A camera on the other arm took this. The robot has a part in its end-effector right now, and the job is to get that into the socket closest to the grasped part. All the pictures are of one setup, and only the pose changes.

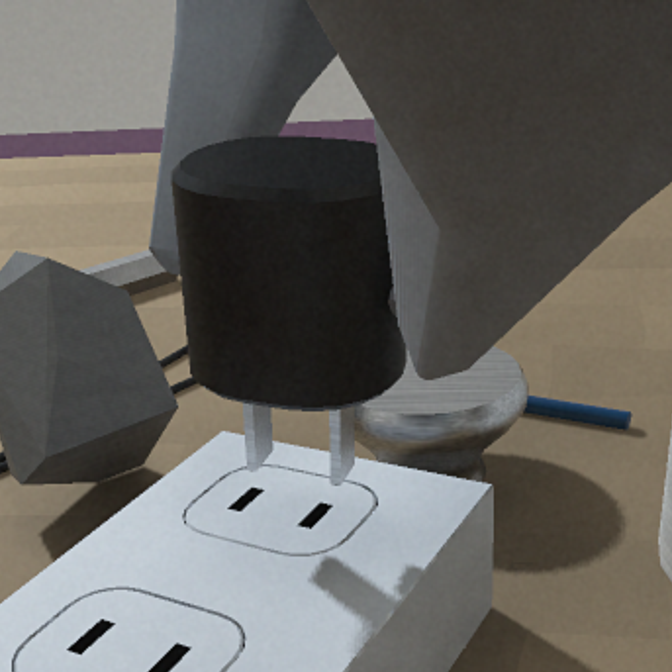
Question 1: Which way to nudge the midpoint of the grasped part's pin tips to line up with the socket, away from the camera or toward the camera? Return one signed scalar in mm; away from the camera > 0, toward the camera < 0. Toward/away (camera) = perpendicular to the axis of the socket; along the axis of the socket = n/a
8.3

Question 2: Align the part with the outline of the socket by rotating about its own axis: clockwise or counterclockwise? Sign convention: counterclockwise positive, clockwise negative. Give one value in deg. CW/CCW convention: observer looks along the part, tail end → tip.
-9

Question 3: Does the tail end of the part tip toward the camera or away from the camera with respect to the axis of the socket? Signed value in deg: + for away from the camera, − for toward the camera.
-2
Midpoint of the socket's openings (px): (280, 507)

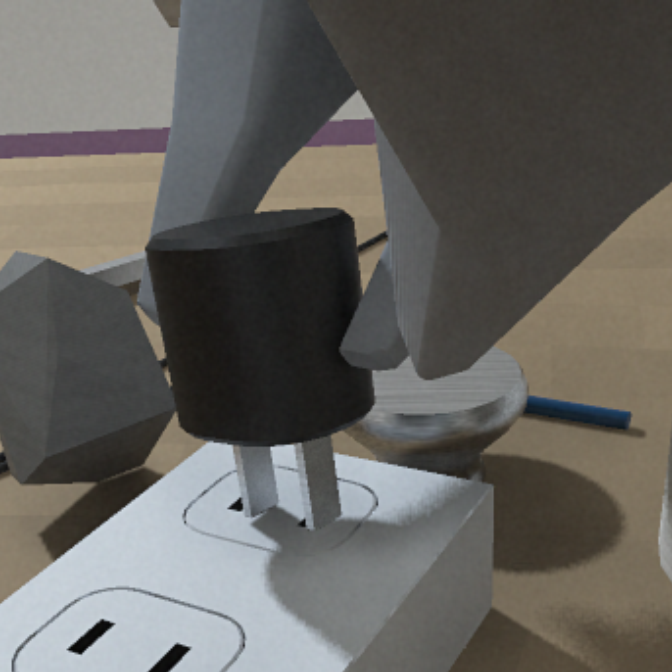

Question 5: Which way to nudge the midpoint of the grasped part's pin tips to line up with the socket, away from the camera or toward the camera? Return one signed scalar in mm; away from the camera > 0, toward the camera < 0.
5.8

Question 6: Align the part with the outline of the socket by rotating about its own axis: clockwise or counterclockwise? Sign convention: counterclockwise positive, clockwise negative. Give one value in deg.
10

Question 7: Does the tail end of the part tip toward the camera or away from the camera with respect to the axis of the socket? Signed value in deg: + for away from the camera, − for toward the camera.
10
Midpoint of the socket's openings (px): (280, 507)

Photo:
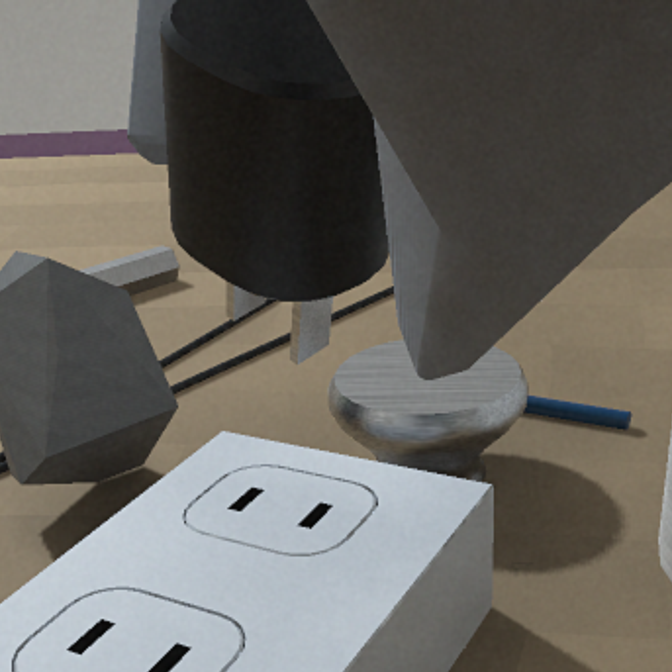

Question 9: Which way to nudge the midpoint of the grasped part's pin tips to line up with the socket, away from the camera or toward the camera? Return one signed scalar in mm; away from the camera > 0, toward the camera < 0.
-0.4

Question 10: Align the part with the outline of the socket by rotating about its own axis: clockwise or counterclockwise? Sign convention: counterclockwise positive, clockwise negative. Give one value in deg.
14

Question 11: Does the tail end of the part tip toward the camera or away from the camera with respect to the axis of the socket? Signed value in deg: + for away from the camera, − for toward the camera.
-19
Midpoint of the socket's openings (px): (280, 507)

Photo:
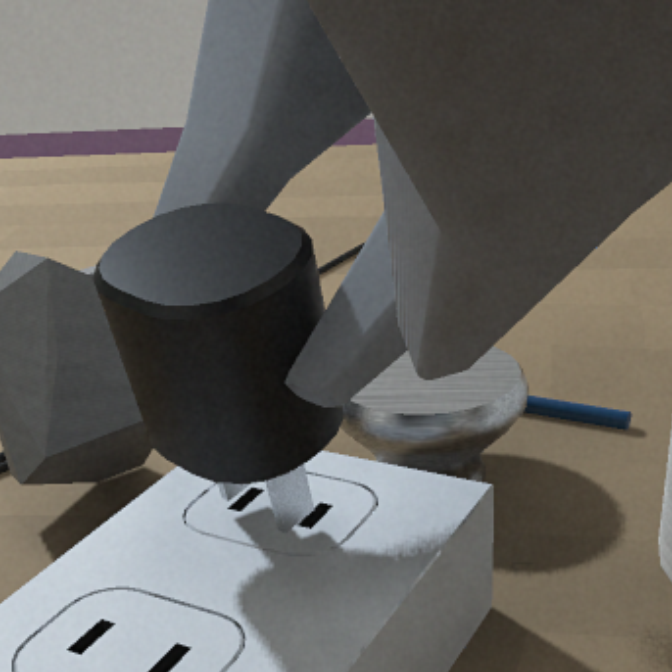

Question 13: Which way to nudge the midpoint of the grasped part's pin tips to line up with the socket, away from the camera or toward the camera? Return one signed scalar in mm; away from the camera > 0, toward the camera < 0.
2.9

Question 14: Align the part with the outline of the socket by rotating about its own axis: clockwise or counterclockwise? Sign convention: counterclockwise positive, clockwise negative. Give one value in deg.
16

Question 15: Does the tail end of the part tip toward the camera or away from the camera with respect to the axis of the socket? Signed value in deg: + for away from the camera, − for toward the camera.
-10
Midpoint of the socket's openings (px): (280, 507)

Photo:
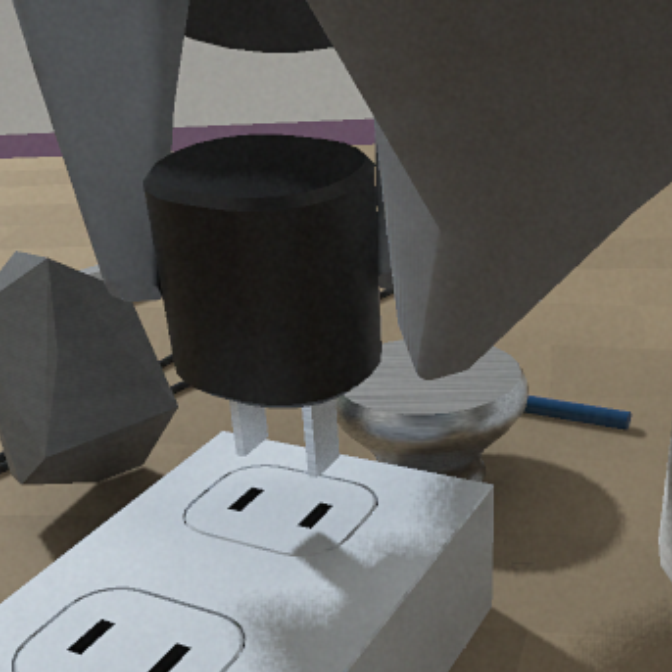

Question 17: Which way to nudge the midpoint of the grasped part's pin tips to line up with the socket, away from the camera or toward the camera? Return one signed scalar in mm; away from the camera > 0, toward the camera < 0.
3.2

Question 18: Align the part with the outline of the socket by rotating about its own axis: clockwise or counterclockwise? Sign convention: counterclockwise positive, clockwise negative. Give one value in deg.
3

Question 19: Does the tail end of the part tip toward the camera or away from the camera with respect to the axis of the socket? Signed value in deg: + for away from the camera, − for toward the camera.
-4
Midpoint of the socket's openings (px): (280, 507)

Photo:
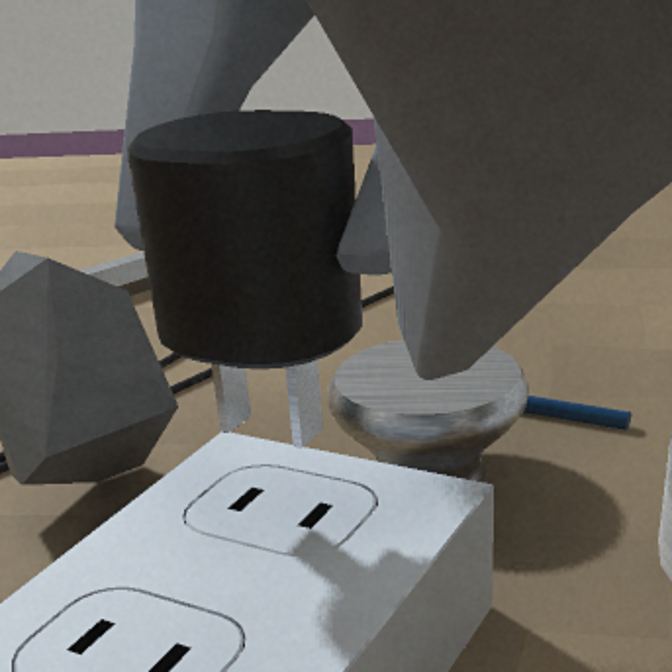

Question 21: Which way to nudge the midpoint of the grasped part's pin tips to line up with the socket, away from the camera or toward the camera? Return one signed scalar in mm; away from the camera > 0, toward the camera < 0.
0.0

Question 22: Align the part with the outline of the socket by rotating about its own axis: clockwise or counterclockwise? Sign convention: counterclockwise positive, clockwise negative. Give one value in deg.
0

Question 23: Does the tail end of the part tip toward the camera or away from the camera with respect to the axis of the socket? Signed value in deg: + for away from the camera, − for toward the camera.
0
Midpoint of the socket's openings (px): (280, 507)

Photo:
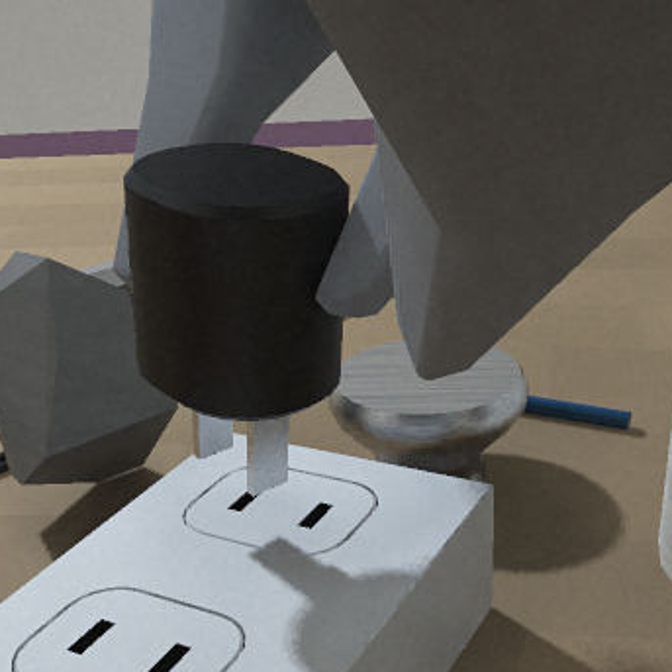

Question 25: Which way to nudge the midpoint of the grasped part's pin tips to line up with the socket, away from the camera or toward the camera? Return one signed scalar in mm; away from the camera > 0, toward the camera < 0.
4.5

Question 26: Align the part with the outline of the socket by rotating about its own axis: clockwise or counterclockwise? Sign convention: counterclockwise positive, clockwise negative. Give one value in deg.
19

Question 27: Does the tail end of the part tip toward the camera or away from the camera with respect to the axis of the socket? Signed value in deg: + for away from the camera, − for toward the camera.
-3
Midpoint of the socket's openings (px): (280, 507)

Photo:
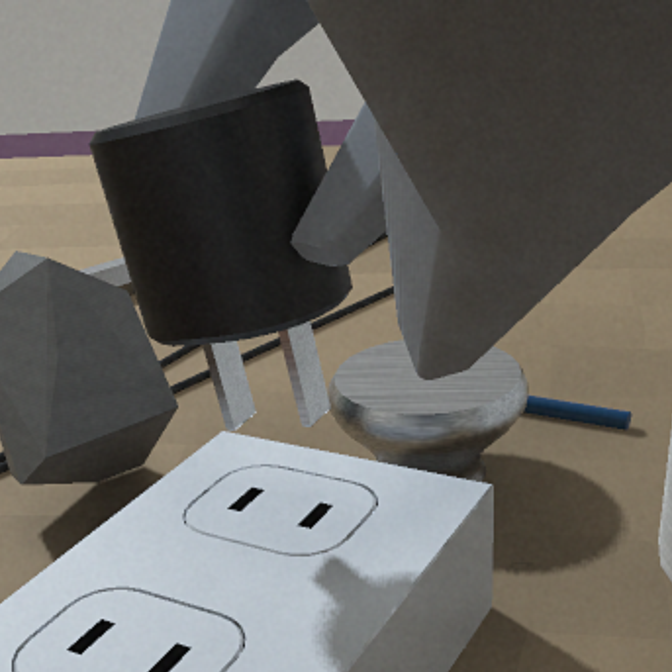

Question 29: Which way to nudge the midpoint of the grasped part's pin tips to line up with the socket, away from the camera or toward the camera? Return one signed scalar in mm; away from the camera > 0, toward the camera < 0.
4.3

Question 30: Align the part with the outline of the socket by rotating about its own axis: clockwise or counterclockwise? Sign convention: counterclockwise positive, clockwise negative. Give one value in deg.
-4

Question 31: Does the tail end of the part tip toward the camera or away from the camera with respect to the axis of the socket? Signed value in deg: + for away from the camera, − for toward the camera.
8
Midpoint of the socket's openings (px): (280, 507)
